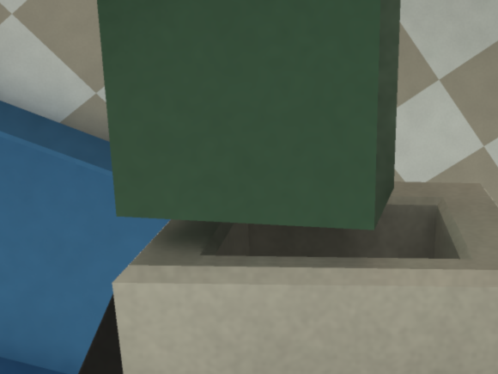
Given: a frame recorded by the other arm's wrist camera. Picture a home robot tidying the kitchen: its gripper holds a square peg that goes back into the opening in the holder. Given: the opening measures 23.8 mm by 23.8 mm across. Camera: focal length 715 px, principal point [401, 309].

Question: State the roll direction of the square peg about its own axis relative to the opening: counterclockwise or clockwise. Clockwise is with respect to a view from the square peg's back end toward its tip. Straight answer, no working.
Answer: Clockwise
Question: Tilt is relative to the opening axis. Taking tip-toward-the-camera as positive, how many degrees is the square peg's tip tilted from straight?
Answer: 3.0 degrees
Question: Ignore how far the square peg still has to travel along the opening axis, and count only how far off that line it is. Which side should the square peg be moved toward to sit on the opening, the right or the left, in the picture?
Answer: right
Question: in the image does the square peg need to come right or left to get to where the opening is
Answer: right
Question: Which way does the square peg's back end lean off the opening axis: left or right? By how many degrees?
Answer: 0.7° right
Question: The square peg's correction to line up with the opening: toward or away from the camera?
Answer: Away
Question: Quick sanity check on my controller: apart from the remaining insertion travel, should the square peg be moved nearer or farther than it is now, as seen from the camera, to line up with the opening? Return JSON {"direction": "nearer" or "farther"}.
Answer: {"direction": "farther"}
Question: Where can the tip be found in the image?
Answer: [274, 200]
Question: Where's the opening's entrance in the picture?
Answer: [341, 221]
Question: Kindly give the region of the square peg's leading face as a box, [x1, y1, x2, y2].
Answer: [116, 178, 393, 230]
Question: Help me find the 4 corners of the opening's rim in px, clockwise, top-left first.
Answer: [246, 194], [437, 198], [463, 256], [210, 252]
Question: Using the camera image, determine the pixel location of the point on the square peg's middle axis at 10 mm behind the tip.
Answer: [272, 101]
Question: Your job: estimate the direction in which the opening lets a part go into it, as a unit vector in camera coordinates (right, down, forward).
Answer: [-0.03, 0.93, 0.37]
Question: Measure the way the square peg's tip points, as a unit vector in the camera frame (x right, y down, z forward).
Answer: [-0.04, 0.95, 0.32]
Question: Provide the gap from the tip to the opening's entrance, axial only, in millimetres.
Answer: 3
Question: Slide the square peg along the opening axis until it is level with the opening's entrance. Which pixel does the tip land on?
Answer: [275, 225]
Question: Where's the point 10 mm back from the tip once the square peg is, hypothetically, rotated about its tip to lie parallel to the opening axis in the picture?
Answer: [271, 101]
